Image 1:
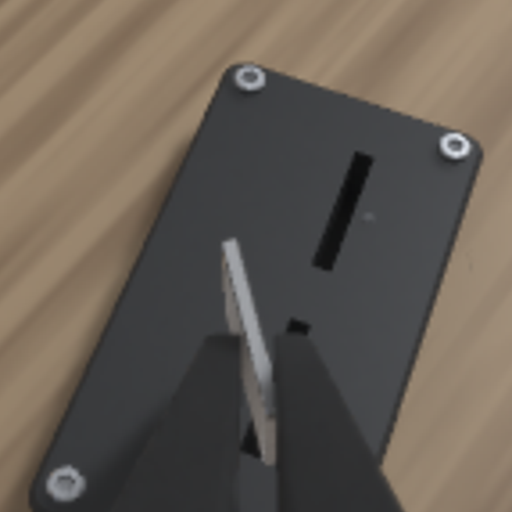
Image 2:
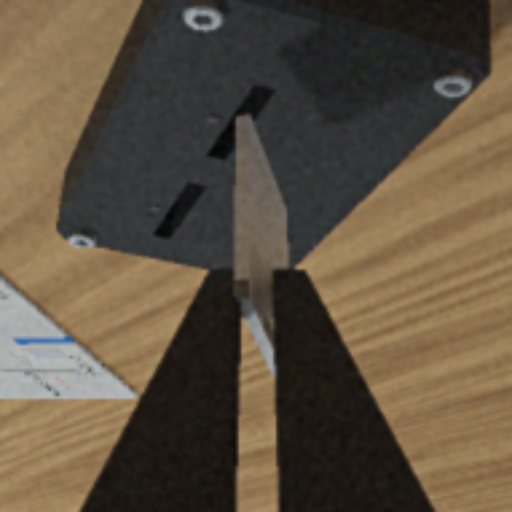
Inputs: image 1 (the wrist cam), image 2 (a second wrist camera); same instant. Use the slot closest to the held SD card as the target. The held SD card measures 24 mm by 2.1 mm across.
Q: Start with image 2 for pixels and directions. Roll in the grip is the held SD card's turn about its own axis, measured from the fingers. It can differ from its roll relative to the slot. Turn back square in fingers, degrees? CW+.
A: +14°

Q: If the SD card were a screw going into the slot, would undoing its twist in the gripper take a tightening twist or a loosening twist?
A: It would take a tightening twist of 14 degrees.

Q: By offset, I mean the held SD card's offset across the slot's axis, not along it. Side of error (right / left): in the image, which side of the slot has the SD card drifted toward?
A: Right

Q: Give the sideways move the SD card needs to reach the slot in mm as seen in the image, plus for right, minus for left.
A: -4 mm

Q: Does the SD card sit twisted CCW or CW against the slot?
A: It sits twisted 34° CCW.

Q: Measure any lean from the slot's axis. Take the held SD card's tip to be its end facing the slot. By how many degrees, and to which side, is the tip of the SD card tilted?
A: 4° to the left

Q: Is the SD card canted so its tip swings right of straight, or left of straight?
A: Left

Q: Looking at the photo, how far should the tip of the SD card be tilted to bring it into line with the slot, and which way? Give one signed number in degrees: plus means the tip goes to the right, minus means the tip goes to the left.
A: 4°

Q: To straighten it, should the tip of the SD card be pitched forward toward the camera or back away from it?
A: The tip should be pitched forward toward the camera.

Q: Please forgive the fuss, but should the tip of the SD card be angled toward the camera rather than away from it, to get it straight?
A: Yes

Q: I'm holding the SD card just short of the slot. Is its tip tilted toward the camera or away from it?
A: Away from the camera.

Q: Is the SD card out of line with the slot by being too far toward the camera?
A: Yes
